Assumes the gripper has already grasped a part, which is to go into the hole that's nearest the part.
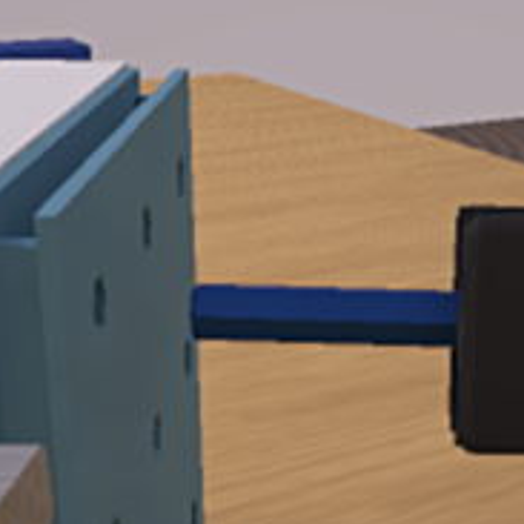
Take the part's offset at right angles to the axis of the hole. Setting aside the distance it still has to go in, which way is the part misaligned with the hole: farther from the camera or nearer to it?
Nearer
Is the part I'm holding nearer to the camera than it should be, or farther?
It's nearer than it should be.
